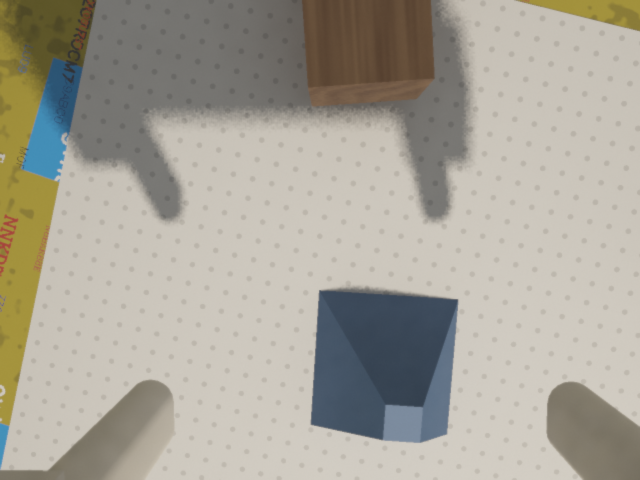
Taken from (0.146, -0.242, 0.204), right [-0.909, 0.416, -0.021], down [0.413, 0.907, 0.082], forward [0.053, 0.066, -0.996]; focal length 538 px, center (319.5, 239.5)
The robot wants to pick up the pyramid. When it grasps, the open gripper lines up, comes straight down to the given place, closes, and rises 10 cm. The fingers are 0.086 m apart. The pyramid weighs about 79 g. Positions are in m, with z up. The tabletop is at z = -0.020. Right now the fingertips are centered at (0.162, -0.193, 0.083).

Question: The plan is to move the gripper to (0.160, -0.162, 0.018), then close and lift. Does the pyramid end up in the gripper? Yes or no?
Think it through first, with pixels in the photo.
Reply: Open fingertips: (269, 416) and (512, 417)
Their height above the table: 0.038 m
Way in: clear.
The fingers overlap it by 0.023 m from their tips.
Width at the pads: 0.028 m
Once gripped, the pads press on it about 20° from head-on.
Weight: about 79 g
Center of mass: (388, 377), 0.007 m horizontally from the middle of where it's gripped
The pads can hold that.
Answer: Yes
